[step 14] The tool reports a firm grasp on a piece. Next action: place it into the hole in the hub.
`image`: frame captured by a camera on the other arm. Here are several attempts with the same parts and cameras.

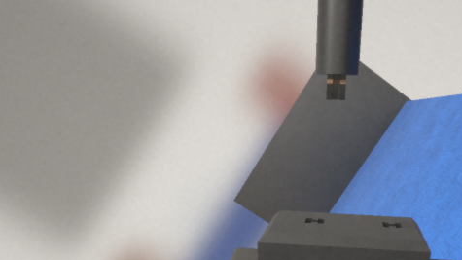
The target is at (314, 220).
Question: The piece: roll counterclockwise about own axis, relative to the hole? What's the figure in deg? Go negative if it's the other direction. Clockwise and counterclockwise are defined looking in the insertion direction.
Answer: 1.4
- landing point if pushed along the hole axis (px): (329, 217)

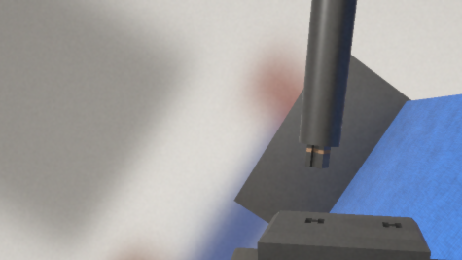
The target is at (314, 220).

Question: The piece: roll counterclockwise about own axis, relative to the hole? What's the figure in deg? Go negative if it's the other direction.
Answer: -19.7
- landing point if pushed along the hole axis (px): (314, 218)

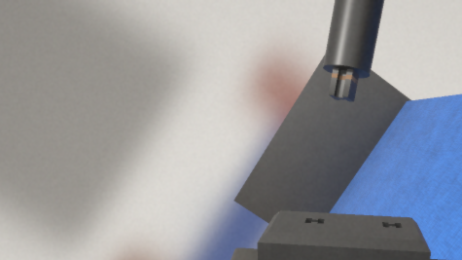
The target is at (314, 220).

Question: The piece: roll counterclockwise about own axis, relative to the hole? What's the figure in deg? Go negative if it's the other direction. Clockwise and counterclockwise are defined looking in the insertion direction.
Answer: -18.8
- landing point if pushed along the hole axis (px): (334, 231)

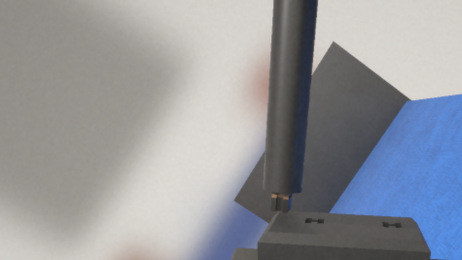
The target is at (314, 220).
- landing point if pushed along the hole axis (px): (280, 214)

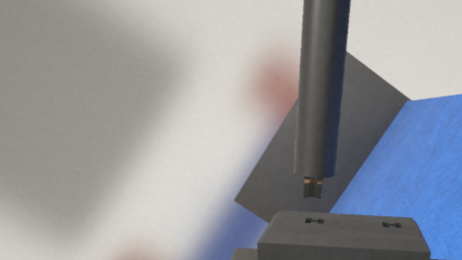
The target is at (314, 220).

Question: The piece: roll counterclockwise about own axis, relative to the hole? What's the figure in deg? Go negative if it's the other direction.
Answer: 1.4
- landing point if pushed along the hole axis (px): (311, 221)

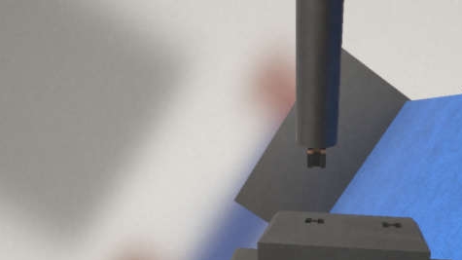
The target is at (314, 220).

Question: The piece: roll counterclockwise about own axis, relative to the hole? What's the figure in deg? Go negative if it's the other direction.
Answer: 7.2
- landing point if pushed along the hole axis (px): (313, 218)

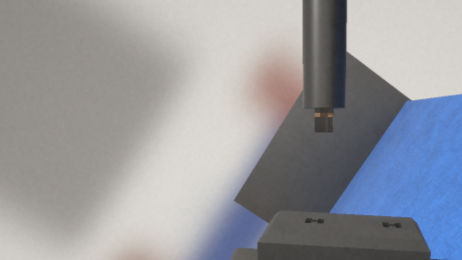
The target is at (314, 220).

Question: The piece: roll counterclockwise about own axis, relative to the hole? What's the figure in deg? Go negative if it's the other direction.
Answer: 1.5
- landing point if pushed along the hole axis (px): (320, 218)

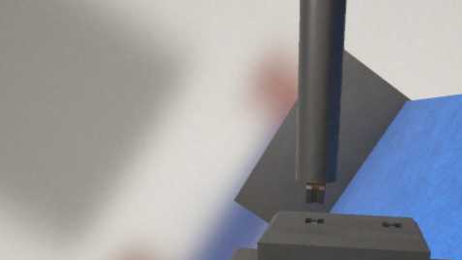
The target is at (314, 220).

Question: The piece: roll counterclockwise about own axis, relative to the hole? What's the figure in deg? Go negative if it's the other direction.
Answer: 0.0
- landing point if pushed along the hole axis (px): (314, 220)
